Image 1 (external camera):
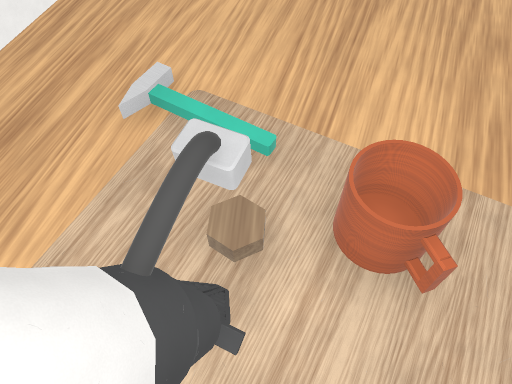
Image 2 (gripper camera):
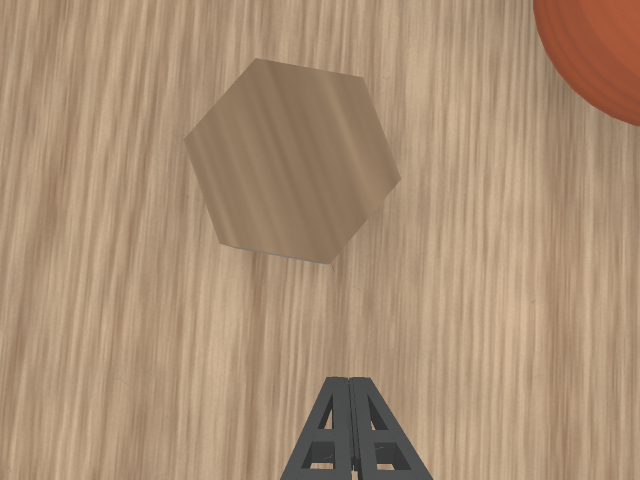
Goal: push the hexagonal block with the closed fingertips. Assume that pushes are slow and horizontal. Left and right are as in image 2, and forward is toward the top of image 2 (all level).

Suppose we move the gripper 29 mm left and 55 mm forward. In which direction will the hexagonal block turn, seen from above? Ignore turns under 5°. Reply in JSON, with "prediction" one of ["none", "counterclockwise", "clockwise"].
{"prediction": "clockwise"}

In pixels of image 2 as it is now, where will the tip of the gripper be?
(244, 182)

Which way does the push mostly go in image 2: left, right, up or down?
up

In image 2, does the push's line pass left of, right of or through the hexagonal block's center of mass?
Left of it

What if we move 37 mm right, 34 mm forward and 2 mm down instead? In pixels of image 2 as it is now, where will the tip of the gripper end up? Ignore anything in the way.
(477, 259)

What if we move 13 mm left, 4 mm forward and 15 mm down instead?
(301, 357)

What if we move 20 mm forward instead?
(347, 310)

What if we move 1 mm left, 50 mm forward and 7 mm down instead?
(340, 204)

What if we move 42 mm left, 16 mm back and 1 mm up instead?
(190, 445)
